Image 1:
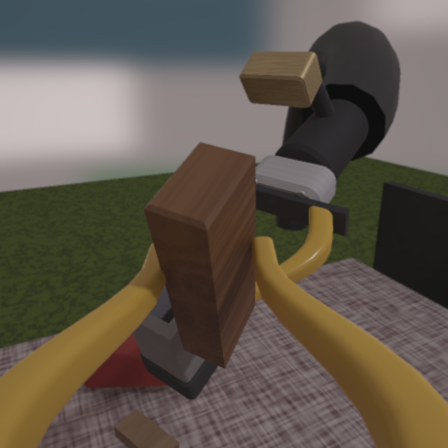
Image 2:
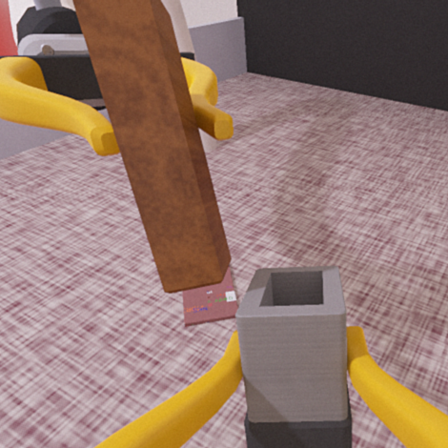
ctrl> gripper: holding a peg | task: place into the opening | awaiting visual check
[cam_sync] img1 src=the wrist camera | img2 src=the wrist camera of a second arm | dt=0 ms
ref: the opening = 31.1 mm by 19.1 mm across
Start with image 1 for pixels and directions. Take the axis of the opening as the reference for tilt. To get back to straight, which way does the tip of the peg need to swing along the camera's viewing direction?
Toward the camera
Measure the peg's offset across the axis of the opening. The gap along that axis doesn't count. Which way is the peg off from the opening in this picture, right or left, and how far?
Right, 15 mm
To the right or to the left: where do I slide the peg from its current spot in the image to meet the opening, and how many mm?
To the left, 15 mm
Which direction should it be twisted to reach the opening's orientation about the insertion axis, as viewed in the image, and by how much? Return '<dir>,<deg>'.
clockwise,7
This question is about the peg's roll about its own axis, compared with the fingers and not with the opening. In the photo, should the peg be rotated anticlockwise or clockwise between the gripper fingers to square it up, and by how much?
It should be rotated 27° anticlockwise between the fingers.
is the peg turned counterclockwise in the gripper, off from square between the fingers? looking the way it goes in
no
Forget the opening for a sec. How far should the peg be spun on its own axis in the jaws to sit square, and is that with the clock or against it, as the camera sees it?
27 degrees against the clock
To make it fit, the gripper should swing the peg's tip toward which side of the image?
Right
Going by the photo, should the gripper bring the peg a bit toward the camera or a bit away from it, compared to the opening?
A bit away from the camera, 29 mm.
